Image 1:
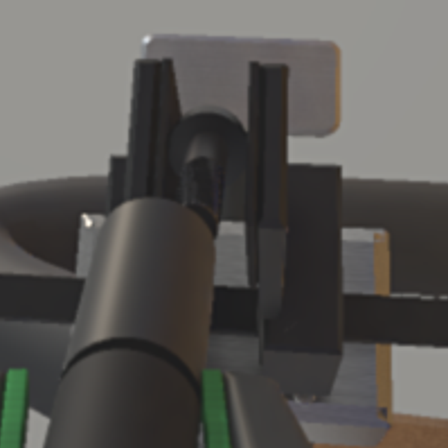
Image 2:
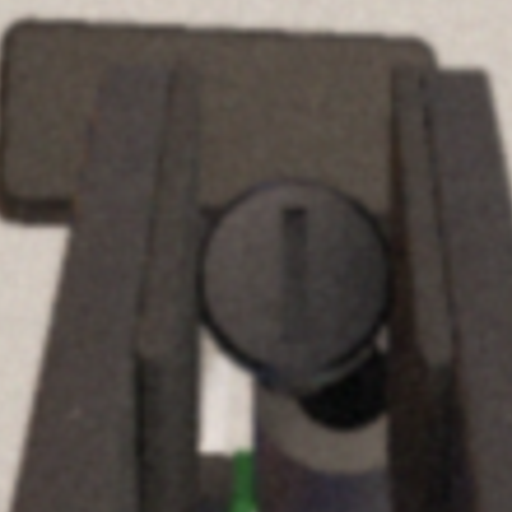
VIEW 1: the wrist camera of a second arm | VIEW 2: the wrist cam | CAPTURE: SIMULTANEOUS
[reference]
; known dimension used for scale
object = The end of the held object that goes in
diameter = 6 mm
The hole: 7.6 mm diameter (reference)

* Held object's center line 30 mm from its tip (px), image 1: (206, 158)
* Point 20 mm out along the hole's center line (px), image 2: (349, 278)
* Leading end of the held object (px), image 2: (290, 356)
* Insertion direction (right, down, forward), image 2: [0.02, 0.49, 0.87]
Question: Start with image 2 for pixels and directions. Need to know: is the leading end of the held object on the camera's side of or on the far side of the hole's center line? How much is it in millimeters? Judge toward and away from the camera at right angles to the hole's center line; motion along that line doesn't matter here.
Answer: Camera's side, 0.3 mm
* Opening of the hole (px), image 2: (343, 382)
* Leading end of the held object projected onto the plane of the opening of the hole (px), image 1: (190, 255)
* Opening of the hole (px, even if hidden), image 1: (155, 251)
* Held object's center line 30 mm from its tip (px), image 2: (293, 296)
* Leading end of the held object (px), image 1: (193, 227)
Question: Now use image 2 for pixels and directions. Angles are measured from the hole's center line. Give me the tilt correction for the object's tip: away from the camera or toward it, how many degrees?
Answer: Toward the camera, 13°
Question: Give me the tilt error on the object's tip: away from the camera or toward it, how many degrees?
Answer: Away from the camera, 13°
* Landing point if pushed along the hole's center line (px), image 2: (290, 384)
